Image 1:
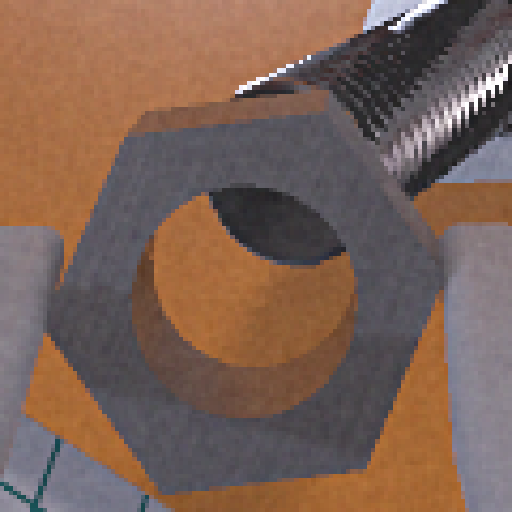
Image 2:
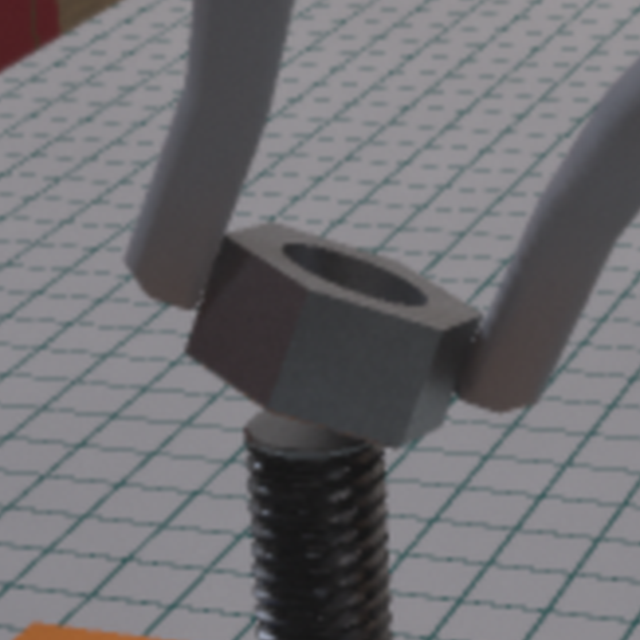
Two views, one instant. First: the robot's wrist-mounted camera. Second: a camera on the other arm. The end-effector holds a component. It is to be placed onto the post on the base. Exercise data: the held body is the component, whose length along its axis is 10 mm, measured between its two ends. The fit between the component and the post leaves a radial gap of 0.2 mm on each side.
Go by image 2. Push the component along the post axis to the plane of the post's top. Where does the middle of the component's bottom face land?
[315, 442]
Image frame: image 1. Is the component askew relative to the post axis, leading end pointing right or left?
Left
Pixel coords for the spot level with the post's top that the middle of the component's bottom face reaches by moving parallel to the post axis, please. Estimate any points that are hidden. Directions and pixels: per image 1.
[284, 240]
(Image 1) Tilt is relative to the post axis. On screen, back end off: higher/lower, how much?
Higher, 5°
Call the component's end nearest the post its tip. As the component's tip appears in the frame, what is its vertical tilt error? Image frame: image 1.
Tip tilted down
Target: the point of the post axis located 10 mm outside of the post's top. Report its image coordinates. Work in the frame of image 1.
[210, 217]
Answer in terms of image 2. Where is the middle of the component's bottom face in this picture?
[313, 393]
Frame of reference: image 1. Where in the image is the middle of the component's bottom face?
[255, 260]
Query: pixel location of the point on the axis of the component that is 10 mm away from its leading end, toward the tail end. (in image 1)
[244, 300]
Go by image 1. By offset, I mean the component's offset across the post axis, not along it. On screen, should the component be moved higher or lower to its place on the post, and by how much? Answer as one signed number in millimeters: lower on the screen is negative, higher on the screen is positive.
+4 mm
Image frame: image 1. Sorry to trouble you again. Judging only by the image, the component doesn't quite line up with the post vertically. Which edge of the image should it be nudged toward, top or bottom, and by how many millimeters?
Top, 4 mm
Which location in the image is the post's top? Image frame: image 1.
[283, 174]
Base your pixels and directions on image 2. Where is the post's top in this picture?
[313, 423]
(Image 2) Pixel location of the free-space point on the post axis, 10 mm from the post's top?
[307, 307]
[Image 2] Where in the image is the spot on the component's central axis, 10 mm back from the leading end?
[354, 276]
